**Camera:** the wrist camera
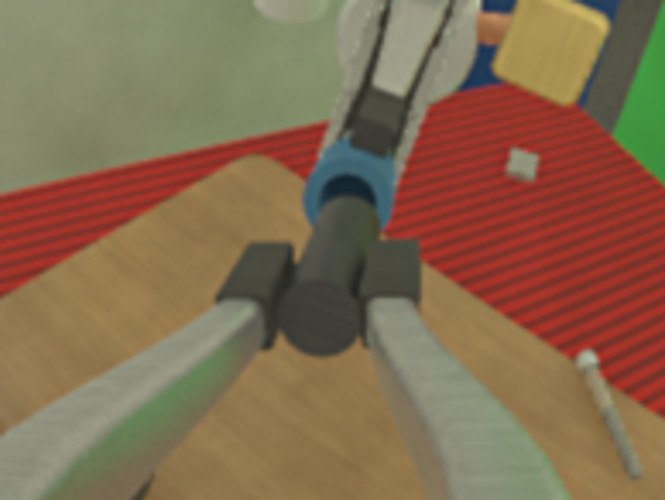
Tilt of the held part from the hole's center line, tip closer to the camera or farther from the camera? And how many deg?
Closer, 0.4 degrees
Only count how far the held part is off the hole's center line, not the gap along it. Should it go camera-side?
No.
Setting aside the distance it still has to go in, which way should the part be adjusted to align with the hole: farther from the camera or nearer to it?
Farther
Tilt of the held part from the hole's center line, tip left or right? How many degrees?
Right, 0.4 degrees
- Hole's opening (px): (347, 202)
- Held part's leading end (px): (348, 227)
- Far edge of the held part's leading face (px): (339, 256)
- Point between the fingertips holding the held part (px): (333, 265)
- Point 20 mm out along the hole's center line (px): (338, 229)
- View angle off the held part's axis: 19.5 degrees
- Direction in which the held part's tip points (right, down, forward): [-0.01, -0.25, 0.97]
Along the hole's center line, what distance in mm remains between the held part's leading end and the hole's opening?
Can't tell exactly at this size: about 4 to 25 mm. A closer look would help.
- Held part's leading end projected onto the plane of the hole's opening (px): (357, 198)
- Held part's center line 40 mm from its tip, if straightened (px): (326, 303)
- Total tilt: 0.5 degrees
